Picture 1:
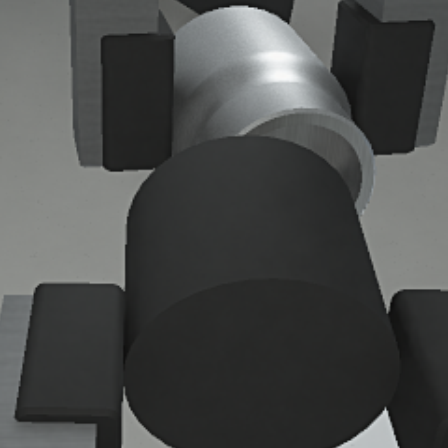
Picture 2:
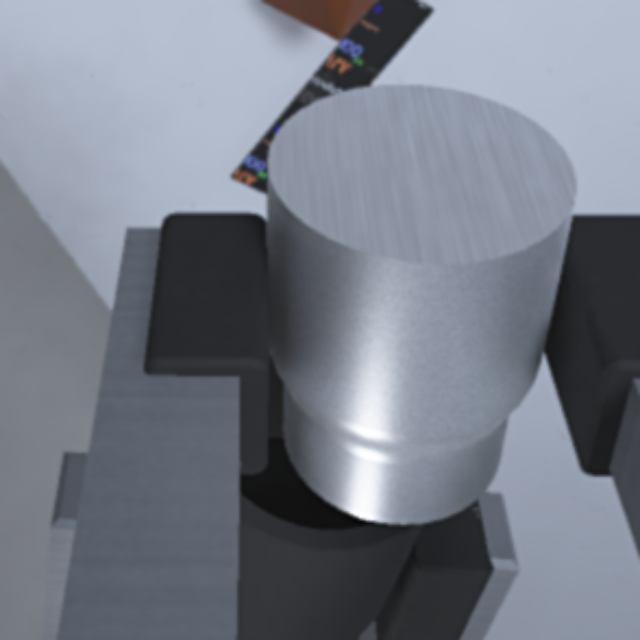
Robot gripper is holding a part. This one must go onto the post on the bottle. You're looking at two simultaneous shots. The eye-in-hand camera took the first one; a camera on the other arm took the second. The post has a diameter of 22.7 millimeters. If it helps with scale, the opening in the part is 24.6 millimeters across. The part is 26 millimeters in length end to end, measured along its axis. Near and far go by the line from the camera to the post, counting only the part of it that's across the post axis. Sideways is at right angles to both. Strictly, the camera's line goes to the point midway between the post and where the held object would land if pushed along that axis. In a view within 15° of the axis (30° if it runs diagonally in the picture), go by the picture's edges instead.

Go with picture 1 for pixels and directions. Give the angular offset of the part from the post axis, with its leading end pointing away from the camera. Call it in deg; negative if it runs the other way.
-3
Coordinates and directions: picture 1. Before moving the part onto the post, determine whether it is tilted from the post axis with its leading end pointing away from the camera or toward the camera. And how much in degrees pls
3° toward
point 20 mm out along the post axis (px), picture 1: (344, 275)
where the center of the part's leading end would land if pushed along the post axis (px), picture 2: (317, 406)
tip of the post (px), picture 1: (292, 189)
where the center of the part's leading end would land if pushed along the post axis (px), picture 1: (234, 217)
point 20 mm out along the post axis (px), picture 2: (378, 550)
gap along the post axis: 3 mm
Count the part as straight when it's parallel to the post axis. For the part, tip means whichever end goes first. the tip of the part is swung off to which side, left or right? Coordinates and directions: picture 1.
right
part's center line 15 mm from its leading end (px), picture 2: (293, 496)
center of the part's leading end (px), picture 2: (317, 424)
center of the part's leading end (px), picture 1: (239, 229)
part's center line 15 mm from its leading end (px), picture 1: (250, 310)
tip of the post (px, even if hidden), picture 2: (391, 433)
